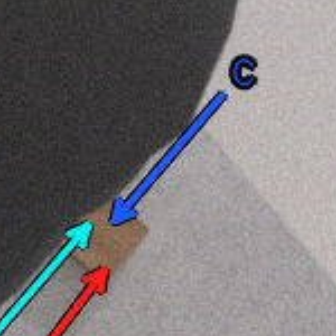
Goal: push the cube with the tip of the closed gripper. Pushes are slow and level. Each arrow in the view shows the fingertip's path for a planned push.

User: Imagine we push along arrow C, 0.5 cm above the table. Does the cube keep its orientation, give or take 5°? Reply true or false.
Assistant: true
